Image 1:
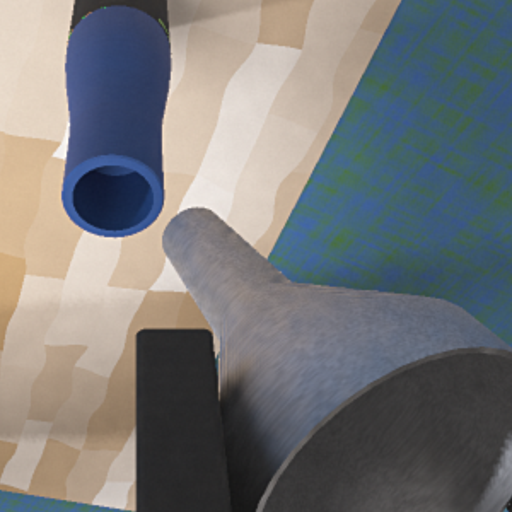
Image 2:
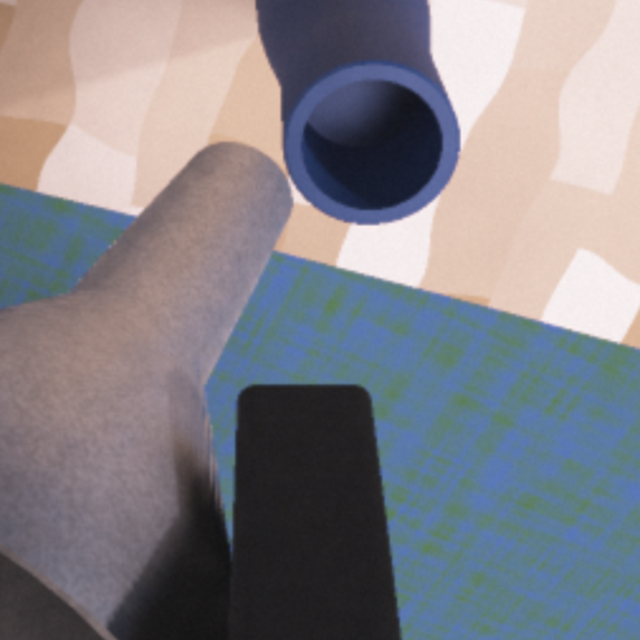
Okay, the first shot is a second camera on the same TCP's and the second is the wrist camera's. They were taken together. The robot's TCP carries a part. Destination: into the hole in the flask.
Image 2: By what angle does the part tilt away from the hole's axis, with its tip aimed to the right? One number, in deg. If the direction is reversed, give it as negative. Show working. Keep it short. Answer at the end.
Tip at [238, 191]
30 mm back along its center line: [114, 371]
If it were straight, that would be at [231, 341]
The difference has a component of 124.7 px to the left
At about 11.81 px/mm, that's 124.7 / 11.81 = 10.6 mm
Its tail end leans asin(10.6 / 30) = 21° that way, so its tip points to the right
Answer: 21
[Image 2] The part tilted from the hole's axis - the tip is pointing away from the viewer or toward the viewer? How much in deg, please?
toward, 7°
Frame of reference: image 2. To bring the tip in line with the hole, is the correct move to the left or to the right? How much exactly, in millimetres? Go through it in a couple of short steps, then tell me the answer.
Tip at [238, 191], hole at [372, 146]
Gap along the axis ≈ 11.9 mm
Pushed straight in, it lands at [241, 148]
Its miss has a component of 131.2 px to the left
Scale that way ≈ 8.86 px/mm
Offset = 131.2 / 8.86 = 14.8 mm
Answer: right, 14.8 mm
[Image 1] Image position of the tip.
[191, 235]
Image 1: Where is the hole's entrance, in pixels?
[113, 199]
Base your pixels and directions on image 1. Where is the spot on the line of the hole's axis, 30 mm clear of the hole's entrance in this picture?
[108, 306]
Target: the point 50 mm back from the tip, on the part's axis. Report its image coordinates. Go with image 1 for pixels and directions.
[344, 417]
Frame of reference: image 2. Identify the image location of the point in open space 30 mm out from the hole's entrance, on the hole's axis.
[398, 269]
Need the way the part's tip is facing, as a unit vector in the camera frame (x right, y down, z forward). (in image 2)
[0.34, -0.63, 0.70]
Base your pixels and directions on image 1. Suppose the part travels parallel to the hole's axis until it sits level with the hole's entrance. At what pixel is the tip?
[188, 197]
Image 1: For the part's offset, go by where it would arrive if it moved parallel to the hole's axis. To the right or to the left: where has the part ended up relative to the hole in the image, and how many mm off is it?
To the right, 14.8 mm
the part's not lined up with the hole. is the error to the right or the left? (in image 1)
to the right
